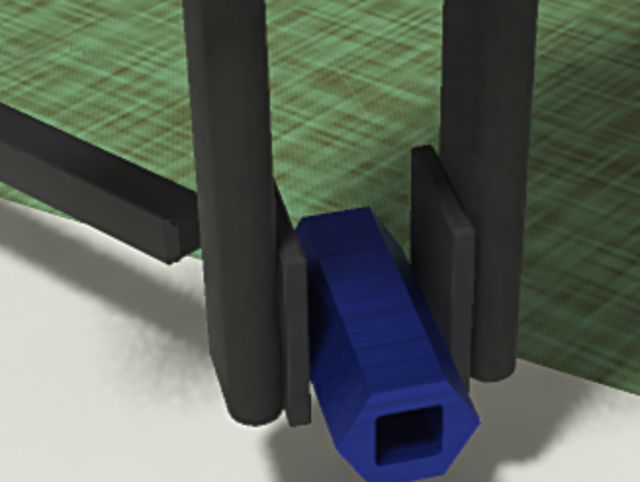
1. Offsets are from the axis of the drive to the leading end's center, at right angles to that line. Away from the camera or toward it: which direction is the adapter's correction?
Toward the camera.

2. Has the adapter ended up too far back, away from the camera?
Yes

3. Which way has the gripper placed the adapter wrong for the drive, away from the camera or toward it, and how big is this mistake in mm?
Away from the camera, 5 mm.

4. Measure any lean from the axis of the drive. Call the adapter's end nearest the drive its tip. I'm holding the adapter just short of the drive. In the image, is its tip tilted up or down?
Up

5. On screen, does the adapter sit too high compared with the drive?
Yes

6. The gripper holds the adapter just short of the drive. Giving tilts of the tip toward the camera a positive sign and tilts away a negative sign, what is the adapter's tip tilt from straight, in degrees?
-20°

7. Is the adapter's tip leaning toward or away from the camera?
It's leaning away from the camera.
